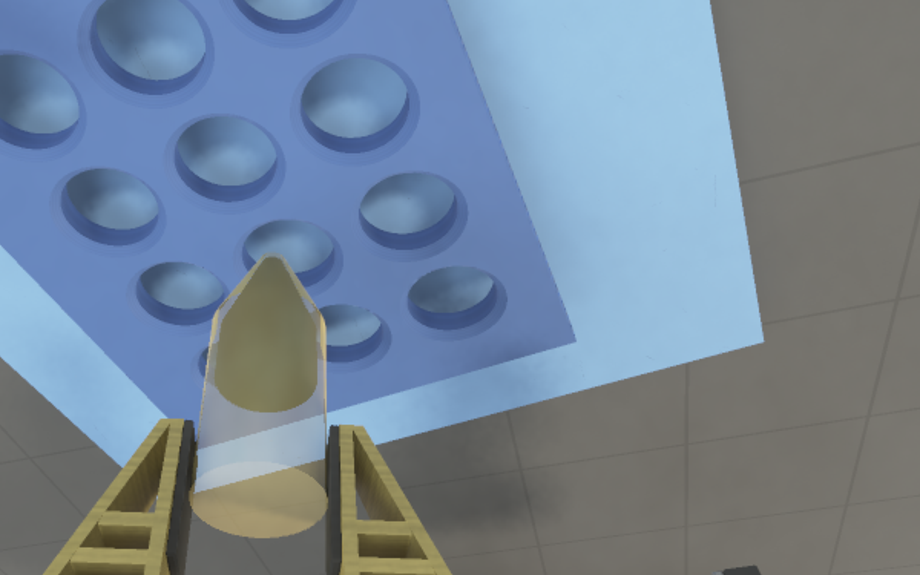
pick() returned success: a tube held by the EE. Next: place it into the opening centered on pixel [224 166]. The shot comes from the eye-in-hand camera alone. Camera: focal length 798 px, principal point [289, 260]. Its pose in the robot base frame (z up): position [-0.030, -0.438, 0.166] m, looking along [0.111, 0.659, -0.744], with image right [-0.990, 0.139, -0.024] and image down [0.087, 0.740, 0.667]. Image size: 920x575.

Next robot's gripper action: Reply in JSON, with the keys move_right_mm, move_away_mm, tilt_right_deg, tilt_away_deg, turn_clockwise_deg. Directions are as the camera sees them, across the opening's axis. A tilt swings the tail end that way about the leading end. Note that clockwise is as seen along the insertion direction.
{"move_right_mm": -10.6, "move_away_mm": 5.9, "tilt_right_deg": 0, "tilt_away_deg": 0, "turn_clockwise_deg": 0}

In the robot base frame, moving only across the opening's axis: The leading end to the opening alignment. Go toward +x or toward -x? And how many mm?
11.8 mm +x

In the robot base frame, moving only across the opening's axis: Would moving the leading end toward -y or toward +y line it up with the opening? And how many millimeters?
3.0 mm +y

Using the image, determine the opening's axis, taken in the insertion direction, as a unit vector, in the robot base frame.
[0.00, 0.00, -1.00]

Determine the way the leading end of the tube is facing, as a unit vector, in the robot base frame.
[0.00, 0.01, -1.00]

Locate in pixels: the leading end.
[272, 261]

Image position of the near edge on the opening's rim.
[228, 122]

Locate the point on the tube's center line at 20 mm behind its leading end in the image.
[267, 350]

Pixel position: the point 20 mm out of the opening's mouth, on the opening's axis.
[215, 228]

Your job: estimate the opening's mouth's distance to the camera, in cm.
16.5 cm

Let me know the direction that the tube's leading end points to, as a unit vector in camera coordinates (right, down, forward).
[0.02, -0.66, 0.75]

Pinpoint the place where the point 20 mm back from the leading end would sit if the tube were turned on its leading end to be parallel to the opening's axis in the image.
[267, 350]

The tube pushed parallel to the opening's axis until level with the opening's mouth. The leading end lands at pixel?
[279, 148]
